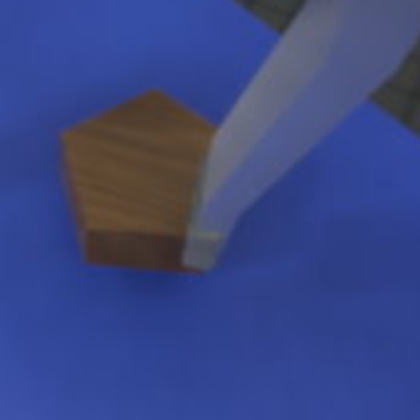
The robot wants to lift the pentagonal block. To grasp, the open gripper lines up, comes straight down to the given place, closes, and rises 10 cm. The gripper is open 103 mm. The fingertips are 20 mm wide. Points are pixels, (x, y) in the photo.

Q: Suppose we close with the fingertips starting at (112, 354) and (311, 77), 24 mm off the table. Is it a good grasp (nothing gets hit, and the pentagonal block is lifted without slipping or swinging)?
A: No.
